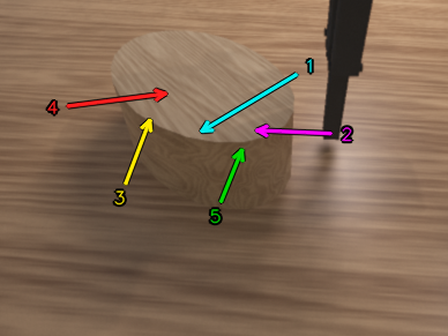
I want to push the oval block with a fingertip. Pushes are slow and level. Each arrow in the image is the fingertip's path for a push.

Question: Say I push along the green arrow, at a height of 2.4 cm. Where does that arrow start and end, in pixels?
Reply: From [221, 201] to [241, 150]

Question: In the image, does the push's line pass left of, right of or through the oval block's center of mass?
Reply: Right of it

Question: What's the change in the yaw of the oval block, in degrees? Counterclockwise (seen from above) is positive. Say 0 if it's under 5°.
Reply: 10
